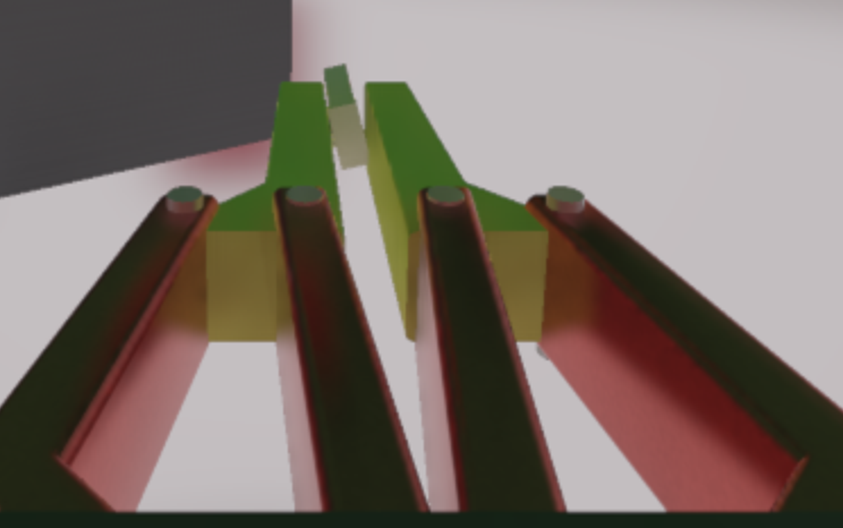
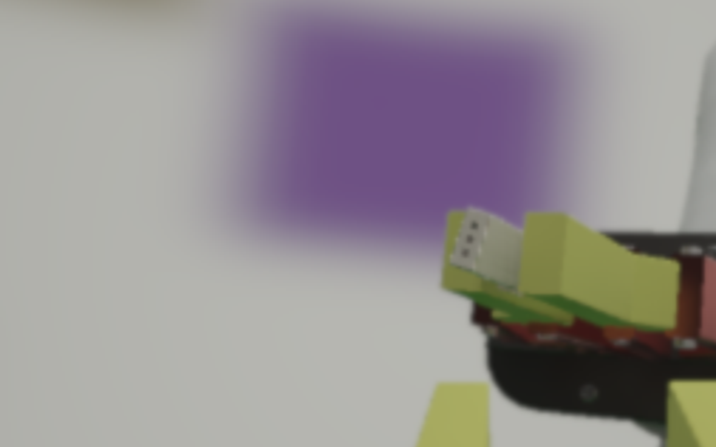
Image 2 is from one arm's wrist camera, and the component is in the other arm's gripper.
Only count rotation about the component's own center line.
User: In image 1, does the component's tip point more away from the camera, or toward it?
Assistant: Away

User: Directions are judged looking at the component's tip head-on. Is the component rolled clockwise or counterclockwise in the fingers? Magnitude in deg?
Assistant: Clockwise, 14°

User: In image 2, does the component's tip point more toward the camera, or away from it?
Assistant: Toward

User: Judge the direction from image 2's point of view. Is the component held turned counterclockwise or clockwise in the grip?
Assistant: Clockwise

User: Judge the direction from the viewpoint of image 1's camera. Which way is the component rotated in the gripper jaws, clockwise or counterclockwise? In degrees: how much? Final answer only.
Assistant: Counterclockwise, 14°
